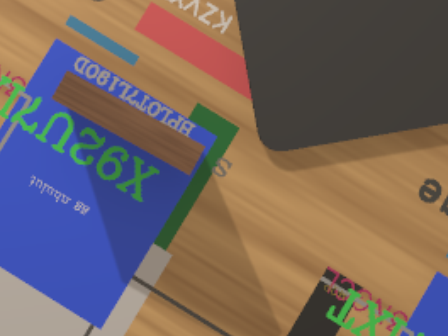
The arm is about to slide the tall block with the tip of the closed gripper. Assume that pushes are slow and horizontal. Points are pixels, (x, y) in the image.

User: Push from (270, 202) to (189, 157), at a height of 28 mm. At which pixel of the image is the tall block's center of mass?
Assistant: (131, 125)

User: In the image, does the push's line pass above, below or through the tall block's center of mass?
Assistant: Through it

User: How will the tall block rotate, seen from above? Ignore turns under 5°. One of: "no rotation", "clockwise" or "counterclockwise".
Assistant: no rotation
